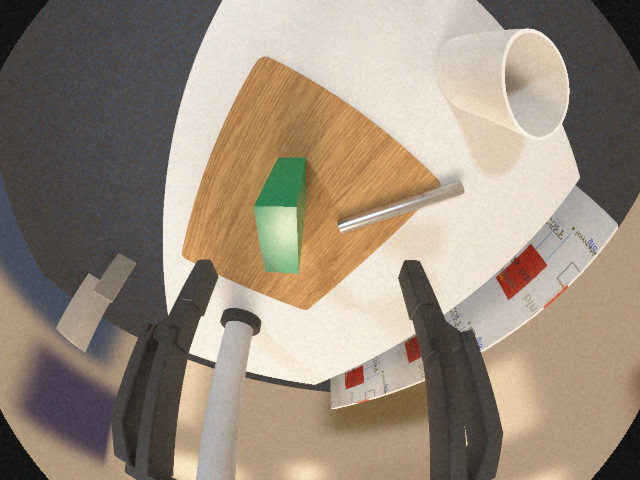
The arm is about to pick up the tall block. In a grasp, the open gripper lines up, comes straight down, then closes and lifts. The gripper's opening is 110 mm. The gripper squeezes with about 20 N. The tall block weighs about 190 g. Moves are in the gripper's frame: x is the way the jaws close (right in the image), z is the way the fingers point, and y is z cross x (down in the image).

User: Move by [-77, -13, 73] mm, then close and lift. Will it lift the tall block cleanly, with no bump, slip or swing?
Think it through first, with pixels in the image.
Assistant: Open fingertips: [169, 197] and [281, 189]
Their height above the table: 76 mm
Way in: a finger hits the tall block at [279, 216].
Answer: No.

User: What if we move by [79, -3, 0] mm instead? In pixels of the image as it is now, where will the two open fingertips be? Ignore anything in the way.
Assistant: [347, 266] and [500, 260]

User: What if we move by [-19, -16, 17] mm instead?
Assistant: [191, 230] and [367, 228]

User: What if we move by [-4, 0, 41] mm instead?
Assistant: [229, 228] and [380, 227]

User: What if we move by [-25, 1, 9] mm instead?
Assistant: [188, 257] and [356, 259]
